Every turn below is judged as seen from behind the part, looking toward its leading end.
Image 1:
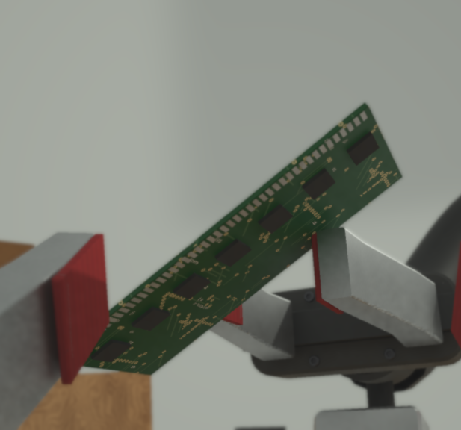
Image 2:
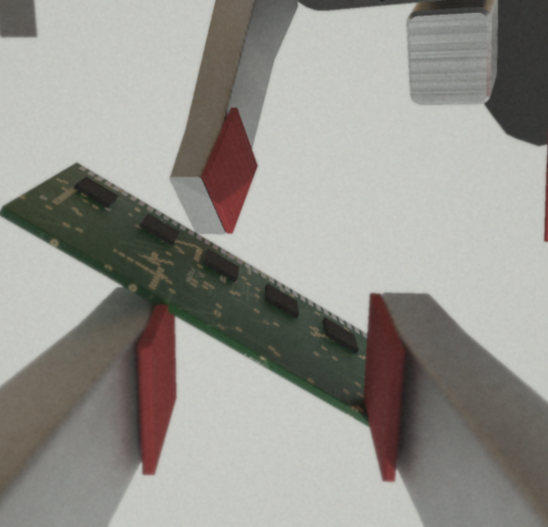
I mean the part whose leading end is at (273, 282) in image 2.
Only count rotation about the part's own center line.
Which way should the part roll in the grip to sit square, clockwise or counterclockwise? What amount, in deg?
31° counterclockwise
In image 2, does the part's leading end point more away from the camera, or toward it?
Away
